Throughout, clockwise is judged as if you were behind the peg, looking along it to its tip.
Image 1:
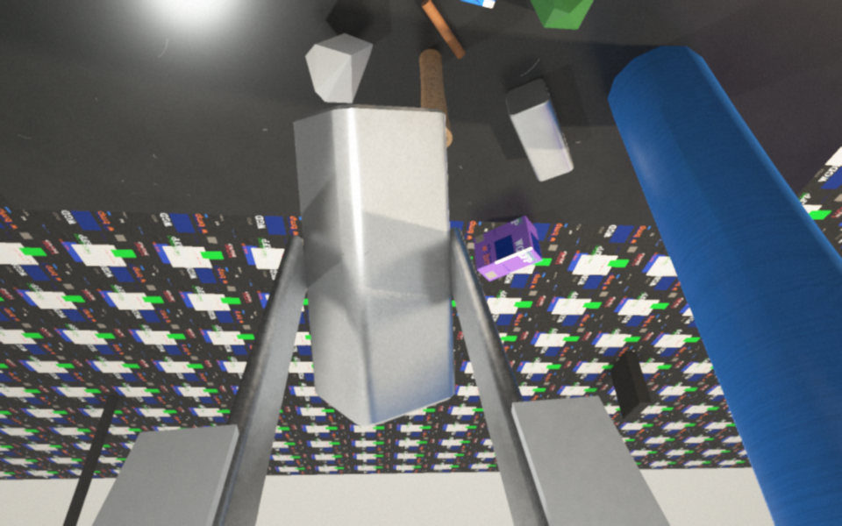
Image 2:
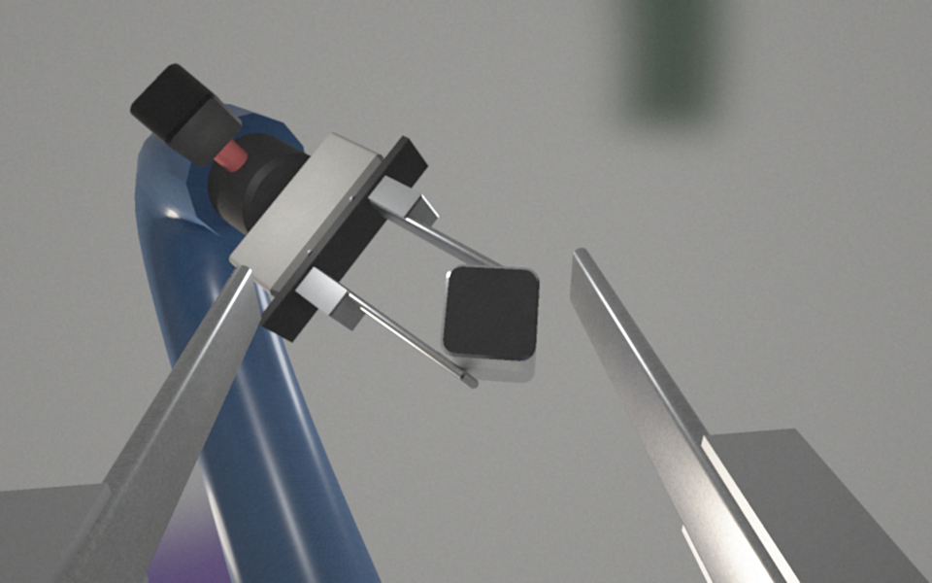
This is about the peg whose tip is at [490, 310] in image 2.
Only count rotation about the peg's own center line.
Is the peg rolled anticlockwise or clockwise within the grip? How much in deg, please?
clockwise, 31 degrees
